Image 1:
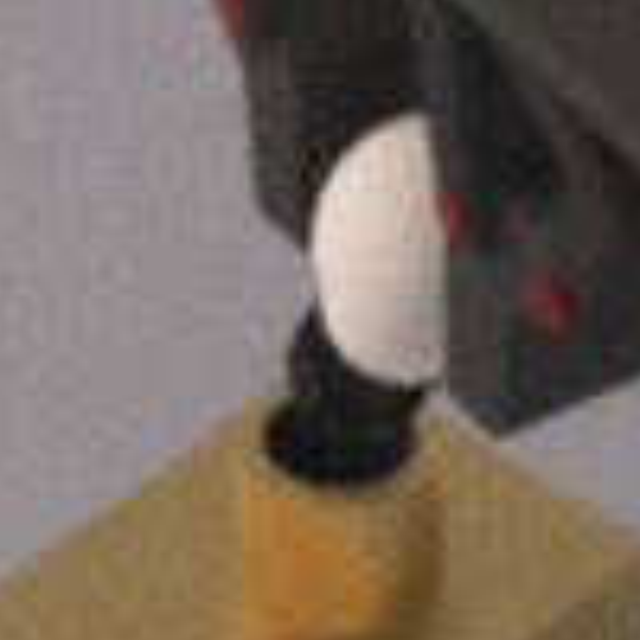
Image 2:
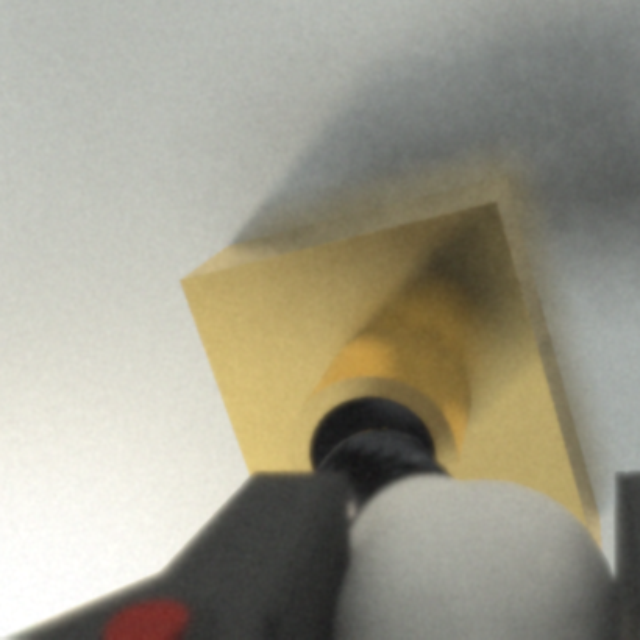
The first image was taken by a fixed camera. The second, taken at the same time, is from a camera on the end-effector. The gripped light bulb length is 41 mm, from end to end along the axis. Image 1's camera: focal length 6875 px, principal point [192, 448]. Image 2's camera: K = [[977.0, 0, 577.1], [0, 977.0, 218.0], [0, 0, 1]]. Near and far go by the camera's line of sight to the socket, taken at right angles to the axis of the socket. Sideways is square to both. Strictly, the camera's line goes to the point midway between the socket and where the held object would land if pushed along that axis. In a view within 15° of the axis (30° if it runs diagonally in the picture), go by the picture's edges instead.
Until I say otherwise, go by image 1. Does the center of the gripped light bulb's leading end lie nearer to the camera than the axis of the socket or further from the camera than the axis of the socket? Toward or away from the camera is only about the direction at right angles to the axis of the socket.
nearer
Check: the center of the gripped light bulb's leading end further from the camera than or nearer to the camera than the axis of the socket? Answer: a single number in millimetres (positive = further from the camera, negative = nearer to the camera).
-1.0
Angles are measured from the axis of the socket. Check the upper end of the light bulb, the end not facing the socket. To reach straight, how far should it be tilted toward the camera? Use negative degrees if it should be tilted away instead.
-24°
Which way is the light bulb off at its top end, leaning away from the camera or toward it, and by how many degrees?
Toward the camera, 24°
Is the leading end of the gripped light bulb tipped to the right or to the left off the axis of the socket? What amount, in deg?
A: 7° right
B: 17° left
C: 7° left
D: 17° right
B
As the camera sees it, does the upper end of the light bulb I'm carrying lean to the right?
Yes
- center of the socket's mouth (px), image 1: [339, 437]
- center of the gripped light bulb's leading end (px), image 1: [353, 375]
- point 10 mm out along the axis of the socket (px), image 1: [339, 356]
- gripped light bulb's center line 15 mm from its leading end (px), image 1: [400, 308]
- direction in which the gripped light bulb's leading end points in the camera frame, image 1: [-0.27, 0.40, 0.88]
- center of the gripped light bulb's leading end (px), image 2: [371, 487]
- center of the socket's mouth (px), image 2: [372, 455]
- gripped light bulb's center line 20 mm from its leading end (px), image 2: [439, 574]
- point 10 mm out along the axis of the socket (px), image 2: [354, 498]
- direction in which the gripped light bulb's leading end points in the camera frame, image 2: [-0.49, -0.16, 0.86]
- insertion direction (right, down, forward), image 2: [-0.01, -0.22, 0.98]
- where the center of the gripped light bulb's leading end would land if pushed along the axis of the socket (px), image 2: [386, 451]
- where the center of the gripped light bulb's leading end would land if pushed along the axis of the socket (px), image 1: [353, 444]
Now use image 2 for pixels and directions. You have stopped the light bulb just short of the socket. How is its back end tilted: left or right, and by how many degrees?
Right, 26°
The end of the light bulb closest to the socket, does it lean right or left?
It leans left.
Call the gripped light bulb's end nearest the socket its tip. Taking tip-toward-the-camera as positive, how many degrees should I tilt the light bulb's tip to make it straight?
14 degrees
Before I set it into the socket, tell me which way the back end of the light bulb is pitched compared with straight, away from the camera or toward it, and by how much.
Toward the camera by 14°
